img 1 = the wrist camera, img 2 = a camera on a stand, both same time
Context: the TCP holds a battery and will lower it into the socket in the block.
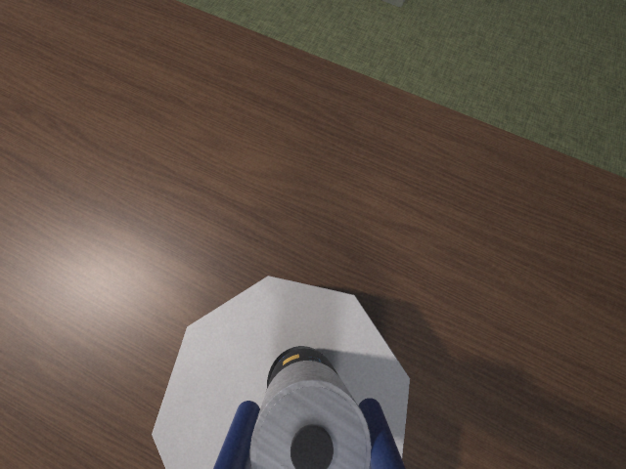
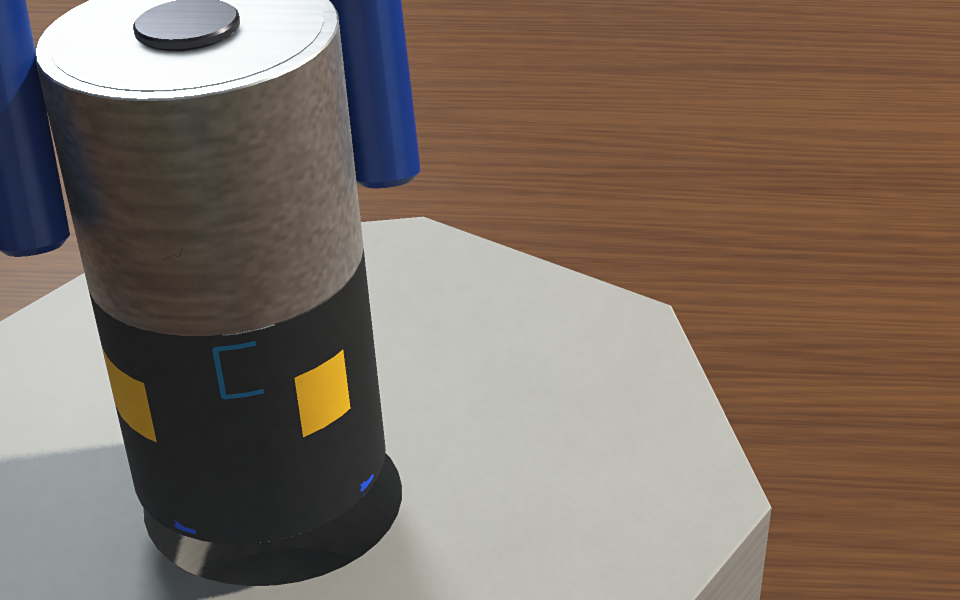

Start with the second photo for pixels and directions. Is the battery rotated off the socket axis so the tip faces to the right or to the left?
right
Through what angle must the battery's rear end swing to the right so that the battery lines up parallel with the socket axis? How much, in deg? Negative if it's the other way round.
3
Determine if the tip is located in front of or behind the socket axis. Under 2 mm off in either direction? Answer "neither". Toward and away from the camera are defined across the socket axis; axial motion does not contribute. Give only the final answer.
neither
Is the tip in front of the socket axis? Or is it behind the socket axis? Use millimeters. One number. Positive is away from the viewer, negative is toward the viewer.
-0.8
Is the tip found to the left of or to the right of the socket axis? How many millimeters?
left, 1.2 mm
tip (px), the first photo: (303, 385)
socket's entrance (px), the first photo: (301, 382)
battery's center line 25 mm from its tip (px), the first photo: (305, 403)
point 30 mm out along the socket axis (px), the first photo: (299, 403)
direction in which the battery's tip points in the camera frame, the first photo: [-0.07, 0.29, 0.95]
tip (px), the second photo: (260, 459)
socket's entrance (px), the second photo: (273, 496)
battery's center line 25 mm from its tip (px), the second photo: (233, 302)
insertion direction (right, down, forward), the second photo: [0.00, 0.84, 0.55]
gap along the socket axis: 7.1 mm
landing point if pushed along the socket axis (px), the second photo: (265, 501)
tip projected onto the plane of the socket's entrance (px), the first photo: (303, 381)
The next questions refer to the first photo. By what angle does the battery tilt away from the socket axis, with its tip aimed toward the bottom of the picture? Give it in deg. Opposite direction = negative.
0
